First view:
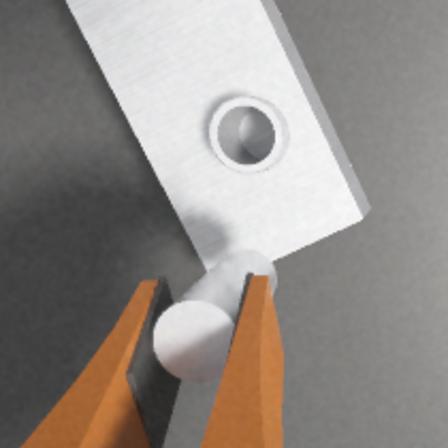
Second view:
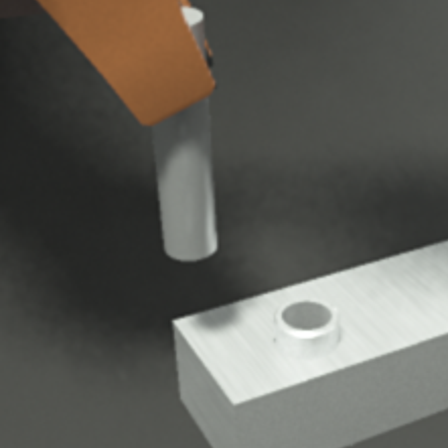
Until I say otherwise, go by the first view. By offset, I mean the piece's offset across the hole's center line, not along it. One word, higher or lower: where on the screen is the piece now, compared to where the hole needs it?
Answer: lower
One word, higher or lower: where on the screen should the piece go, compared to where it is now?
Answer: higher
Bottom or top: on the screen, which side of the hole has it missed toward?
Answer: bottom
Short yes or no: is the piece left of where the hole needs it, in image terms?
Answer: No
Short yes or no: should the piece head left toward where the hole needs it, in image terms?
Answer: Yes
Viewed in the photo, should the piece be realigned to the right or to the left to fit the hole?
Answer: Left
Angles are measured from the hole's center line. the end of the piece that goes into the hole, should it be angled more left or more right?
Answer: right
